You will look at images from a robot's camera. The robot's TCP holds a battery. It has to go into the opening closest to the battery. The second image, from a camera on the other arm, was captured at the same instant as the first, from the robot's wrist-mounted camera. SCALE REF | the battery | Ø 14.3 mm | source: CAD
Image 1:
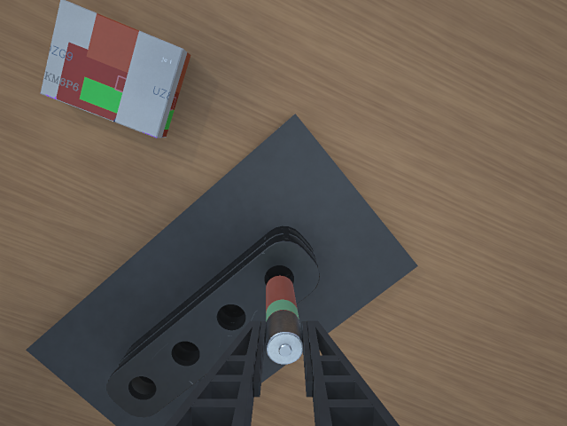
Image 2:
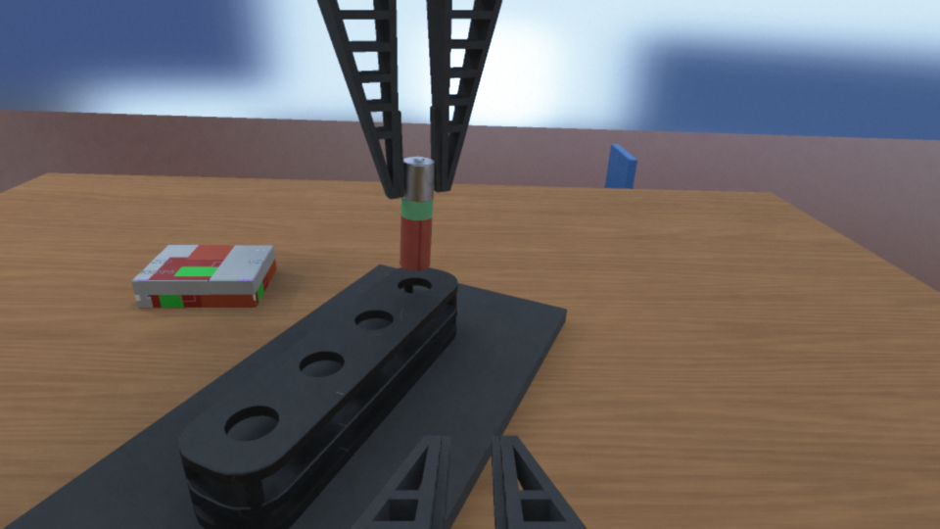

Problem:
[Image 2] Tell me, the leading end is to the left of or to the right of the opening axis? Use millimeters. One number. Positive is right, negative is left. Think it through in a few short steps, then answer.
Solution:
Leading end at [414, 264], opening at [414, 285]
Gap along the axis ≈ 10.9 mm
Pushed straight in, it lands at [415, 285]
Its miss has a component of 0.2 px right
Scale that way ≈ 2.09 px/mm
Offset = 0.2 / 2.09 = 0.1 mm
Answer: 0.1
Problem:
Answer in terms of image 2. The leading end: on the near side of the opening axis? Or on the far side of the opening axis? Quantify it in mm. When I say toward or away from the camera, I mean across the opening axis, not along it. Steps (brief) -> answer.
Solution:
Image 2: leading end at [414, 264], opening at [414, 285]
Image 1: leading end at [279, 288], opening at [279, 279]
Let g be the gap along the axis, d the offset away from image 2's camera, and s the offset to the right in image 2
s ≈ 0.1 mm
In image 2 it looks 9.7 mm out along the axis: 0.89 g + 0.46 d = 9.7
In image 1 it looks 4.5 mm out along the axis: 0.41 g - 0.85 d + 0.33 s = 4.5
Solving: g = 10.9 mm, d = 0.0 mm
Answer: 0.0 mm
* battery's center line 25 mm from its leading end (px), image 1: [281, 313]
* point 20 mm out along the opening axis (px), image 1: [279, 296]
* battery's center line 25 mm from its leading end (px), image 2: [416, 215]
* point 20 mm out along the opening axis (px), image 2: [414, 247]
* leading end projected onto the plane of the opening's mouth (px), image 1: [279, 279]
